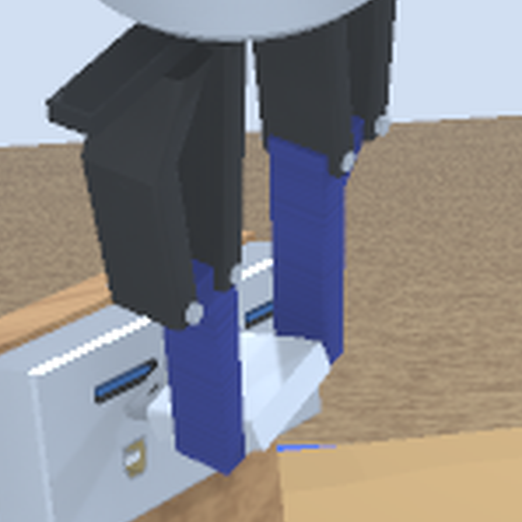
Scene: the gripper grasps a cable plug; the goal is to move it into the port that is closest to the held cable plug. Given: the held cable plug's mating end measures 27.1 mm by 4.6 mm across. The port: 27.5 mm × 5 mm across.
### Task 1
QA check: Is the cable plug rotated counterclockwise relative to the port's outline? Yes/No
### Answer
Yes
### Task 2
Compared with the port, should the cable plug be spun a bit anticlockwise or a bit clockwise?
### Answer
clockwise
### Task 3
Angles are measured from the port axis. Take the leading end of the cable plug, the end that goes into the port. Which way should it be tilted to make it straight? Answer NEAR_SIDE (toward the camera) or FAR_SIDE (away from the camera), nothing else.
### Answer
NEAR_SIDE
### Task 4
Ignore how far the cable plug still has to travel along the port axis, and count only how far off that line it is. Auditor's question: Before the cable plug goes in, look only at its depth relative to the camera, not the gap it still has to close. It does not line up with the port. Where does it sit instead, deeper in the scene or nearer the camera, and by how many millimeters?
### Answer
Deeper in the scene, 3.6 mm
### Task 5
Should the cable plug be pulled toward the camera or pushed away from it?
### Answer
pulled
